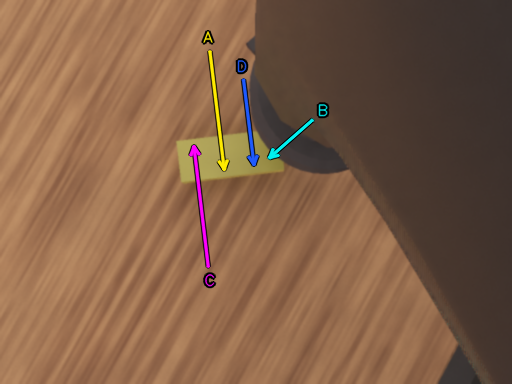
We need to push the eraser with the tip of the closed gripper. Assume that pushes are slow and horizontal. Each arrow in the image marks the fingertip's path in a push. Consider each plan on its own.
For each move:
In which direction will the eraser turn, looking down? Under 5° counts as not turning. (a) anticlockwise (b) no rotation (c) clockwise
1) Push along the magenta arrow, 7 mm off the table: c
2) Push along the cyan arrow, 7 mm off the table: c
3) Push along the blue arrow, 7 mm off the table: c
